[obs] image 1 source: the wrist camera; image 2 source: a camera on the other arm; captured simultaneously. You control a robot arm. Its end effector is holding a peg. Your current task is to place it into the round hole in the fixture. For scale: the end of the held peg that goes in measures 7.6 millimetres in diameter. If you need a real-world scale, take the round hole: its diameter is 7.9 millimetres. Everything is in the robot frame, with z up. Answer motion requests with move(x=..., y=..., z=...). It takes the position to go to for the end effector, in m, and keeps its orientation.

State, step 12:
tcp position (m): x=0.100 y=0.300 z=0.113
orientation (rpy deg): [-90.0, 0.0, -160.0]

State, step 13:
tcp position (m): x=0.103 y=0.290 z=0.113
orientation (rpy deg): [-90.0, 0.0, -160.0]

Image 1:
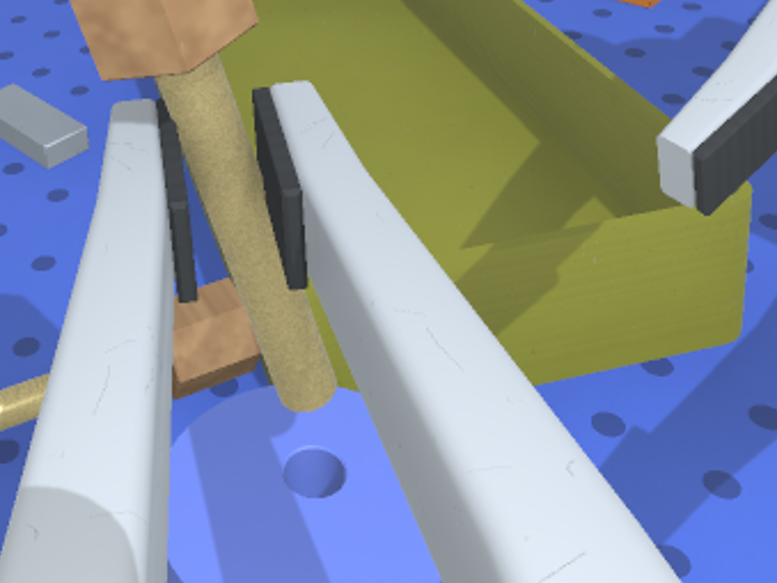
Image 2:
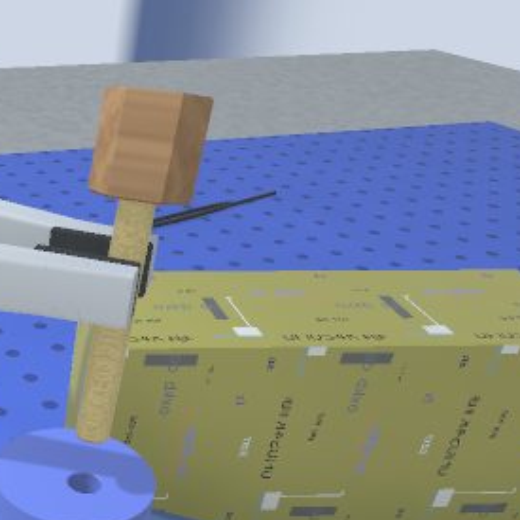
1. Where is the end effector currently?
x=0.103 y=0.290 z=0.113
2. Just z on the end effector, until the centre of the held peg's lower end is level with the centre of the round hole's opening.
move(x=0.103, y=0.290, z=0.100)
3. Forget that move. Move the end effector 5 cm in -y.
move(x=0.103, y=0.240, z=0.113)
